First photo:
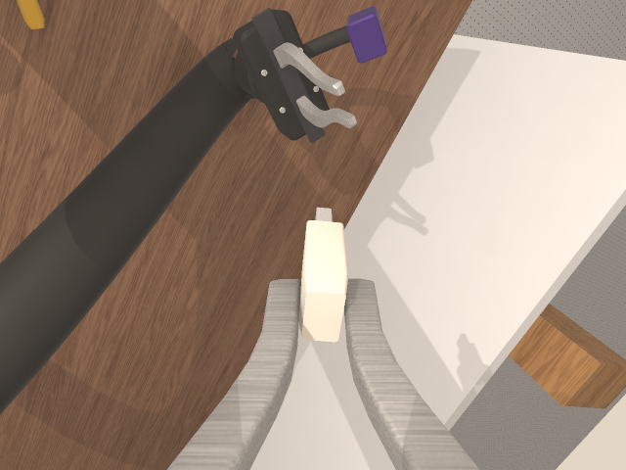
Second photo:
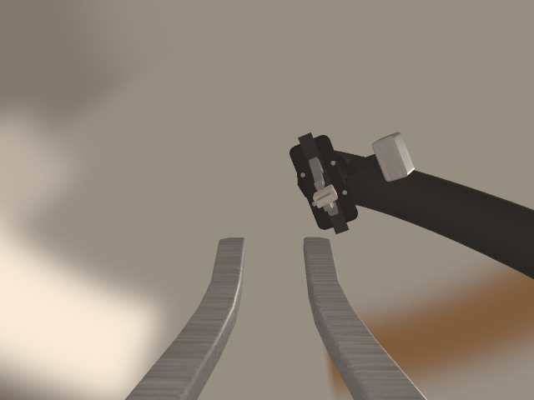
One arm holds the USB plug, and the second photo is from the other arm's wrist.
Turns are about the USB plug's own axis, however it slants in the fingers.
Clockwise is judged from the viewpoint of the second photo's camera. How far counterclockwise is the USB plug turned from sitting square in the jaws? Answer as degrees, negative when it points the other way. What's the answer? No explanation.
6.4
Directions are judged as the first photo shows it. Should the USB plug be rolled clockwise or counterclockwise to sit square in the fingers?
Counterclockwise
